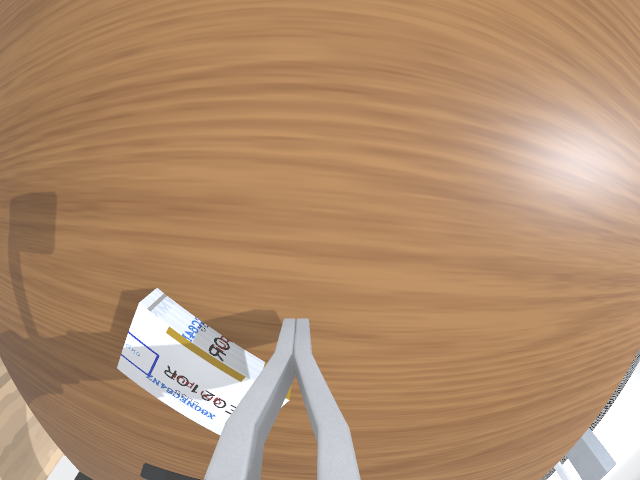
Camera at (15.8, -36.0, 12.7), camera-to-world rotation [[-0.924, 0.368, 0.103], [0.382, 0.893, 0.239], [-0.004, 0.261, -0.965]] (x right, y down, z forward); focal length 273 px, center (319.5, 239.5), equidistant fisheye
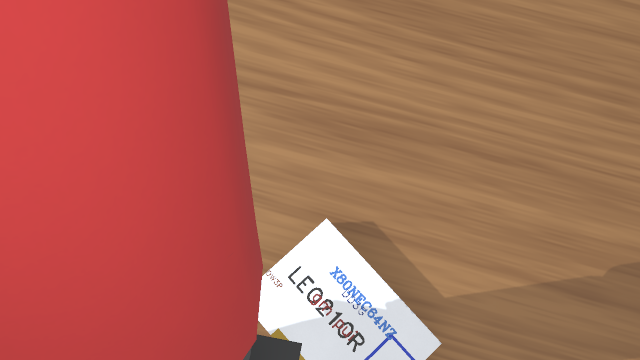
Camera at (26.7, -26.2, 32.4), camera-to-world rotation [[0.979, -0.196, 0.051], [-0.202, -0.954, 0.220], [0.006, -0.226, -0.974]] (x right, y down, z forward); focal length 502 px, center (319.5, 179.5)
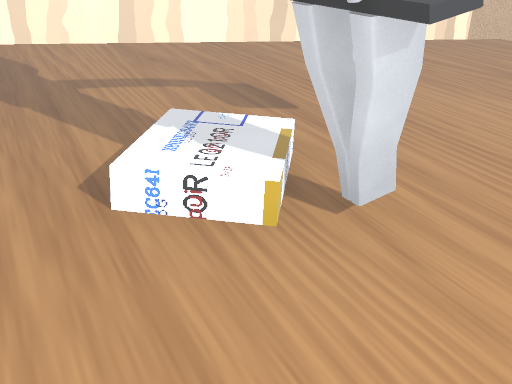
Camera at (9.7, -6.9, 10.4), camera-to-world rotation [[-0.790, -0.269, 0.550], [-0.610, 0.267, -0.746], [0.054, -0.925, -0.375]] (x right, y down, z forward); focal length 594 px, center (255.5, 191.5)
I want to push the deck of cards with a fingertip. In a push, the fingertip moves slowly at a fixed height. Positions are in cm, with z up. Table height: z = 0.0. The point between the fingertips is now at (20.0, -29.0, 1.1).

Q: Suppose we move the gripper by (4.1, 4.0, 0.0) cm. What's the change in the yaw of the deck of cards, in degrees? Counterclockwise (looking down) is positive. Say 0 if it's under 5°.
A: -25

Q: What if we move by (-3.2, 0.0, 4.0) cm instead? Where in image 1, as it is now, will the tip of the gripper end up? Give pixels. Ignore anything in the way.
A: (369, 364)
